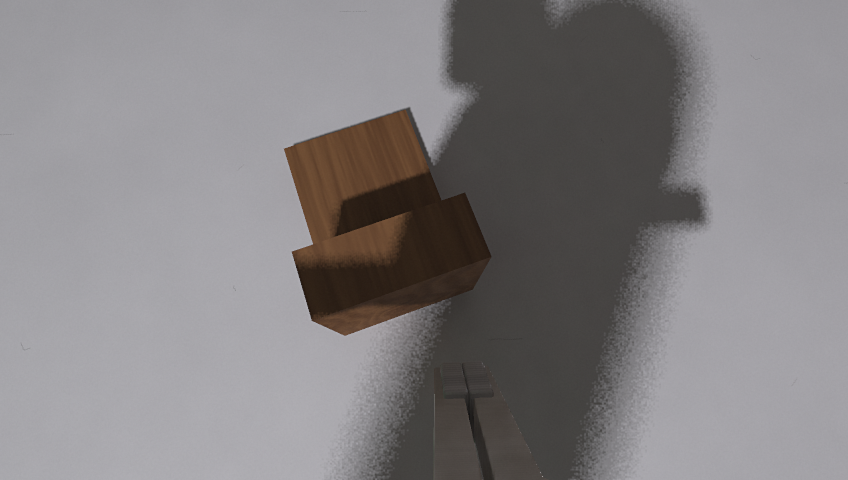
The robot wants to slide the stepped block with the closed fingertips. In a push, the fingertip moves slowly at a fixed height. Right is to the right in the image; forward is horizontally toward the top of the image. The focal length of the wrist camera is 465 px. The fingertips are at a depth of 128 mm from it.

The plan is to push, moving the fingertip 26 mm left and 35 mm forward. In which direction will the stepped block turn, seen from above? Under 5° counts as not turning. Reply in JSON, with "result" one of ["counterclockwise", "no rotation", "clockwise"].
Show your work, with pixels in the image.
The push goes from (462, 384) to (372, 258).
In the image, it goes mostly up.
The center of mass is at (386, 244). Projected to the push's height, it's at (381, 226).
The push's line passes left of the center of mass.
Pushing up, left of the center of mass, turns it clockwise.
Answer: {"result": "clockwise"}
